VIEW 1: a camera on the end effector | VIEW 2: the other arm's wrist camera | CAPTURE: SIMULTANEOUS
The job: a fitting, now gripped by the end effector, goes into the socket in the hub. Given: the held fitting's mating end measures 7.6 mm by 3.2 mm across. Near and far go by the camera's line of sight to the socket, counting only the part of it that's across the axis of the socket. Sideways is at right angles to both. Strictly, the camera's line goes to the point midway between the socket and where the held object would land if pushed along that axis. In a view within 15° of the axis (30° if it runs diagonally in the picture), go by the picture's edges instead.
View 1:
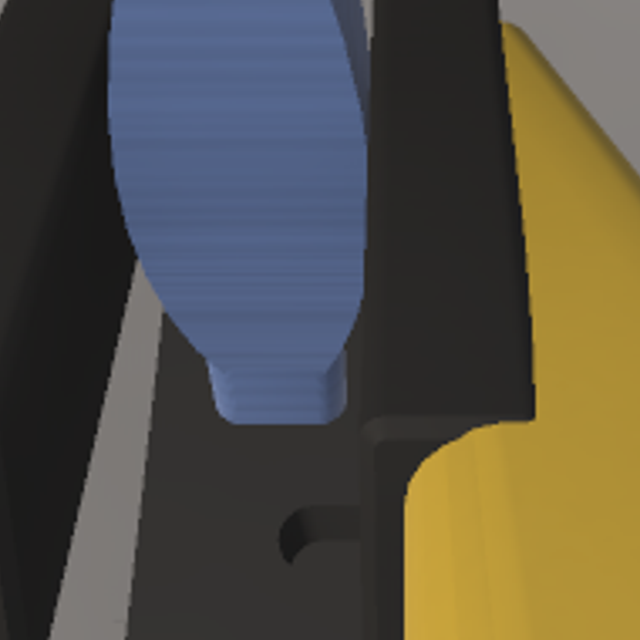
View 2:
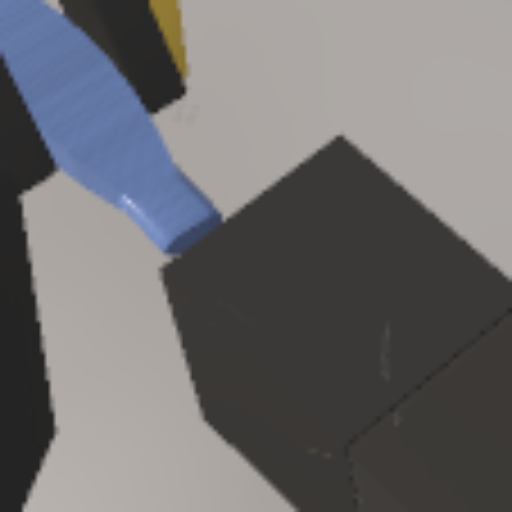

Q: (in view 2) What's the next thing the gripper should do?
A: Swing the fitting's tail end 4 deg toward the bottom of the picture, pivoting on its leading end. Move the fitting 4.1 mm toward the top of the picture and 2.7 mm toward the viewer. Then push it straight in.

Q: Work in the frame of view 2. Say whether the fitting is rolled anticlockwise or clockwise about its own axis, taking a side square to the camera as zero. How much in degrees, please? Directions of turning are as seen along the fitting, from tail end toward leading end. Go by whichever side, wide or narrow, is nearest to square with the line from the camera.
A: Can't tell exactly from this view: probably between 2 deg clockwise and 28 deg anticlockwise. A closer look or another angle would help.
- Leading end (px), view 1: (281, 401)
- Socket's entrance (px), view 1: (348, 538)
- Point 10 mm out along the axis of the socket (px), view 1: (331, 469)
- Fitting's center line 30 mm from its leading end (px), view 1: (242, 94)
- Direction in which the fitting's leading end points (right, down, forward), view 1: [0.01, 0.60, 0.80]
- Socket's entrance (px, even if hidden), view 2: (277, 257)
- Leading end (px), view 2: (194, 235)
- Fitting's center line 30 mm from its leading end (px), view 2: (39, 67)
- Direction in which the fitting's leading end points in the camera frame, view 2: [0.66, 0.63, -0.41]
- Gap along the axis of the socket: 10.7 mm
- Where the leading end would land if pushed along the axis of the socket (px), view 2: (259, 295)
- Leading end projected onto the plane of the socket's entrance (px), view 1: (303, 478)

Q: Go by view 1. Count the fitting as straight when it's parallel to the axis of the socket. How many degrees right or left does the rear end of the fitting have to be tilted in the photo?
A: 4° left.

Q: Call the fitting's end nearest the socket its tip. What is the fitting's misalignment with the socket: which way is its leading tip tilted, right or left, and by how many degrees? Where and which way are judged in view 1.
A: Left, 4 degrees
